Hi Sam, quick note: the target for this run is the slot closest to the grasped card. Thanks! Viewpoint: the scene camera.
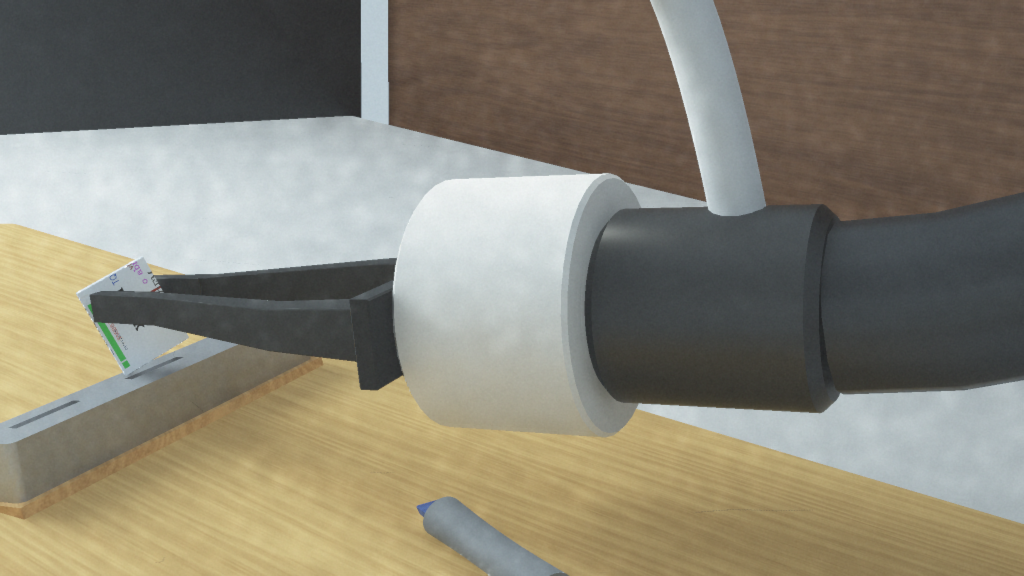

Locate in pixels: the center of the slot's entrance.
(154, 367)
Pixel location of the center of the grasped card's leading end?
(157, 356)
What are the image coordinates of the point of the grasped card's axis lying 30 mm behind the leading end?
(112, 279)
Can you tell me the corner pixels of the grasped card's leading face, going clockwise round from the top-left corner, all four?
(124, 375), (187, 336), (189, 337), (126, 376)
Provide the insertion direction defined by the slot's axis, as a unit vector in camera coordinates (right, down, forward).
[0.09, 0.97, 0.21]
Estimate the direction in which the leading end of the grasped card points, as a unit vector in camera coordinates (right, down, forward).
[0.37, 0.85, 0.36]
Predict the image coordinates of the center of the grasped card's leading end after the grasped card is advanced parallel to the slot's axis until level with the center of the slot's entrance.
(159, 367)
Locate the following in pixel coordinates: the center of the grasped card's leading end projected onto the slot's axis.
(152, 356)
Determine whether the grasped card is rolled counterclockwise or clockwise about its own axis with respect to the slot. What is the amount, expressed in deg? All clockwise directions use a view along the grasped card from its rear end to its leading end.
Clockwise, 32 degrees
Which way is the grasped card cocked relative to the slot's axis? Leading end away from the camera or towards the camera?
Away
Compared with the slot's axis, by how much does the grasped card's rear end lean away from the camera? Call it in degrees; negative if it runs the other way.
-4
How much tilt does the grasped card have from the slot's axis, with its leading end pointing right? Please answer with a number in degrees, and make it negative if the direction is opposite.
19
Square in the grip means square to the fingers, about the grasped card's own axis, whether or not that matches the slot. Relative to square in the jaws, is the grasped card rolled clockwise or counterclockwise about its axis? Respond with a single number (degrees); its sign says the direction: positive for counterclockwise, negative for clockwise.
-33
